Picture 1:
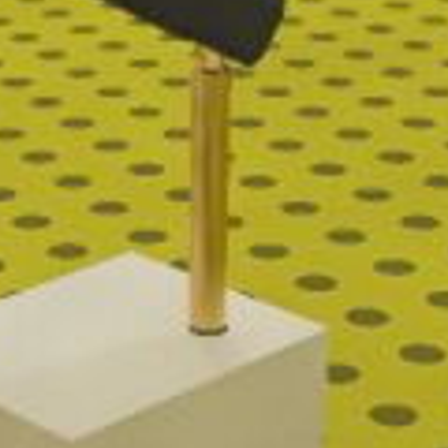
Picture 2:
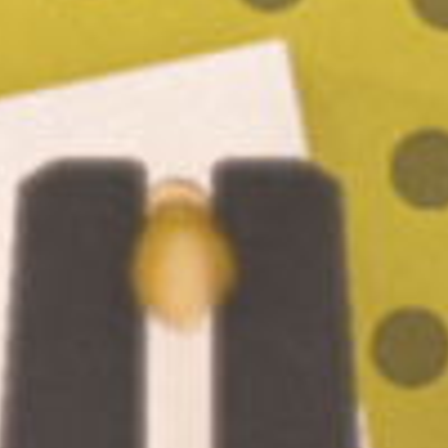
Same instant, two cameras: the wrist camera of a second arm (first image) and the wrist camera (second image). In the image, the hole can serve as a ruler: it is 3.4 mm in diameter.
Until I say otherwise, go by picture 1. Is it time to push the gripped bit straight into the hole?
Yes. It's lined up and straight, so slide it straight in.
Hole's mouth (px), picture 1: (208, 328)
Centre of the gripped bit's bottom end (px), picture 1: (206, 326)
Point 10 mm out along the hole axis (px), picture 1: (210, 216)
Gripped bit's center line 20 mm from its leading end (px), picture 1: (210, 98)
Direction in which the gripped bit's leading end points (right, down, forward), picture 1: [0.01, 0.91, 0.41]
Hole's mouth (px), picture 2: (176, 211)
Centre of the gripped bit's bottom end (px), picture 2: (174, 212)
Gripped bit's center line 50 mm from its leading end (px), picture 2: (185, 282)
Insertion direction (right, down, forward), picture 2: [0.00, -0.09, 1.00]
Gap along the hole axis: 0.2 mm
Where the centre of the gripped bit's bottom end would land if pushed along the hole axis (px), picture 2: (174, 212)
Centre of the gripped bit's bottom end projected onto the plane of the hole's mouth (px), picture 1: (206, 327)
